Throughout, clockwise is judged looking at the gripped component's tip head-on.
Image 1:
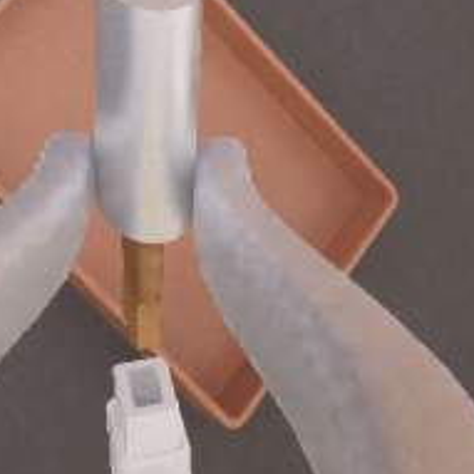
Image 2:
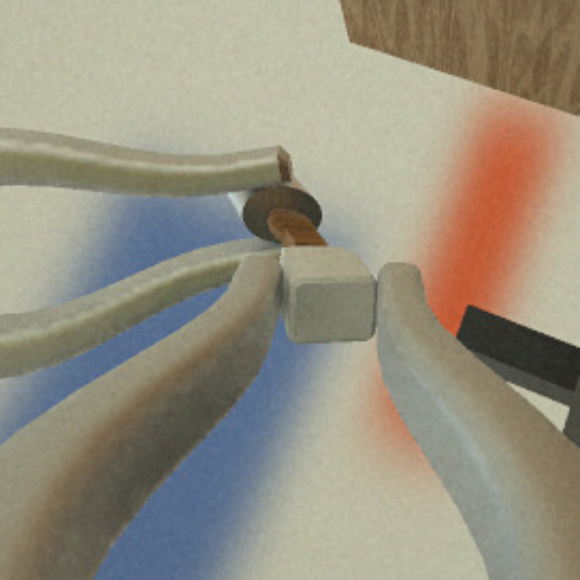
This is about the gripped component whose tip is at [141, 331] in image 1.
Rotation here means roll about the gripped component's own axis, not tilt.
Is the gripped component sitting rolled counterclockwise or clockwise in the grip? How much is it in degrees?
Clockwise, 21 degrees
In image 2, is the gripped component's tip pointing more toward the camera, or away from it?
Toward
